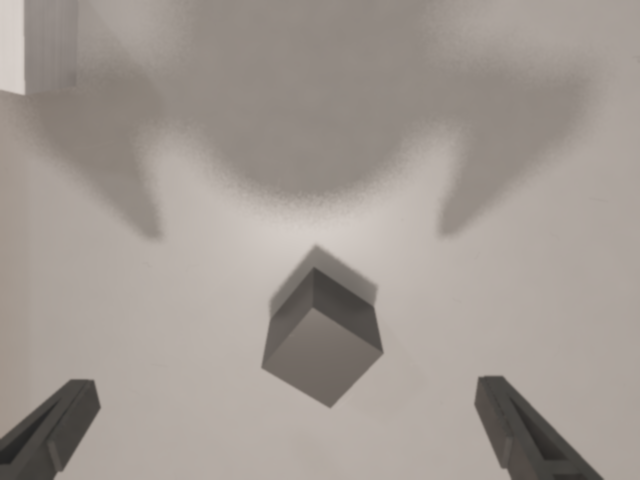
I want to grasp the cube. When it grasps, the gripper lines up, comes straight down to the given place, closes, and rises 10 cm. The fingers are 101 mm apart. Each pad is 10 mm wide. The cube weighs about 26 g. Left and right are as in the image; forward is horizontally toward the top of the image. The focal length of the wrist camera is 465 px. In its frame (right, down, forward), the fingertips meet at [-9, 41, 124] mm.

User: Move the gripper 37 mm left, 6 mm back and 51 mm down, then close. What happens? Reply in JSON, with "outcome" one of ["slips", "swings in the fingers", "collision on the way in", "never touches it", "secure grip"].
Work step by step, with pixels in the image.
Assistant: Open fingertips: [61, 311] and [331, 309]
Their height above the table: 15 mm
Way in: a finger hits the cube at [335, 321].
Answer: {"outcome": "collision on the way in"}
